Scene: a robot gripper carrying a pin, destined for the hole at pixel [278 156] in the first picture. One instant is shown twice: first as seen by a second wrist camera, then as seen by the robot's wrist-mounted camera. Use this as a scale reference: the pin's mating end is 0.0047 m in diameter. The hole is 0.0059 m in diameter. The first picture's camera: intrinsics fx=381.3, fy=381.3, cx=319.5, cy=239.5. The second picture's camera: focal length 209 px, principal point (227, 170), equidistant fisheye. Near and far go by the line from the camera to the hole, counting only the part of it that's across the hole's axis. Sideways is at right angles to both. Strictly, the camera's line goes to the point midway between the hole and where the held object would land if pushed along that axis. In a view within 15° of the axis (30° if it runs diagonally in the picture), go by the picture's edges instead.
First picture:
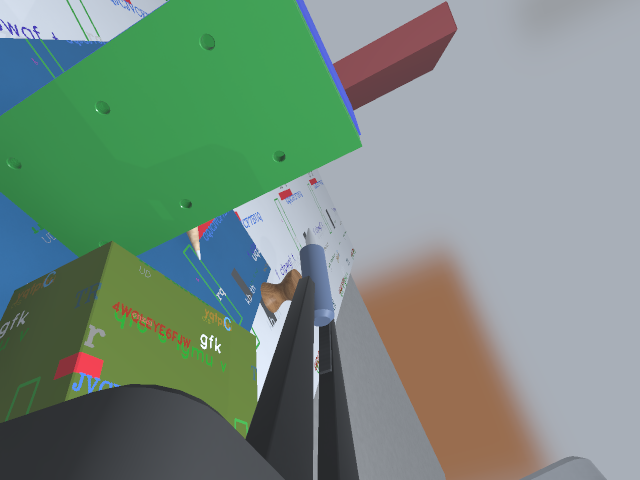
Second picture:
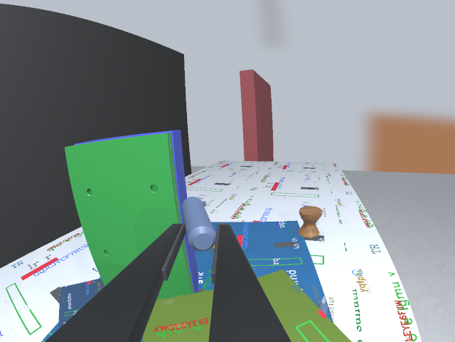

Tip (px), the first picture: (308, 228)
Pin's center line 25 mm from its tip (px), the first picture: (313, 267)
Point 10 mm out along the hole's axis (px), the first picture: (278, 165)
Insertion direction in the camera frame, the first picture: [-0.04, -0.61, 0.79]
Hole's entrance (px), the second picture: (153, 188)
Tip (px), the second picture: (189, 197)
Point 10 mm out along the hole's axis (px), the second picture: (150, 192)
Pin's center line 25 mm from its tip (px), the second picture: (194, 213)
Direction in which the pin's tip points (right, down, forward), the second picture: [-0.26, -0.21, 0.94]
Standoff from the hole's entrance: 25.9 mm
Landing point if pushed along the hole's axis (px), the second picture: (192, 185)
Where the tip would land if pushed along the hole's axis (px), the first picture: (307, 201)
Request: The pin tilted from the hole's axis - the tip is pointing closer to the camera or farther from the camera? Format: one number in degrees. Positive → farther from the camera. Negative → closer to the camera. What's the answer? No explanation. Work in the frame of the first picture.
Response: -9
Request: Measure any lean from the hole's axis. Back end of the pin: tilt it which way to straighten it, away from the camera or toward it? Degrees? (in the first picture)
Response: Toward the camera, 9°
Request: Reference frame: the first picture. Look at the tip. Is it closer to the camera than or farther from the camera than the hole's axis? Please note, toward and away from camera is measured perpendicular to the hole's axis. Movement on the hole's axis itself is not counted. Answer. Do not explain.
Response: Farther
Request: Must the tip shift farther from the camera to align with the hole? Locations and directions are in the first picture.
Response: No
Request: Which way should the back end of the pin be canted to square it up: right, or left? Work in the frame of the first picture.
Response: It should be canted left.
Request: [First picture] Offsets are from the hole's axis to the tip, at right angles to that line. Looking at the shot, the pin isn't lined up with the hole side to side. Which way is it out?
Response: Right
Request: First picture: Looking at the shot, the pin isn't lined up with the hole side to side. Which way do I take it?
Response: Left
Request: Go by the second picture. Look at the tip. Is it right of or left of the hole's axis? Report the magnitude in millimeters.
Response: 24.3 mm right
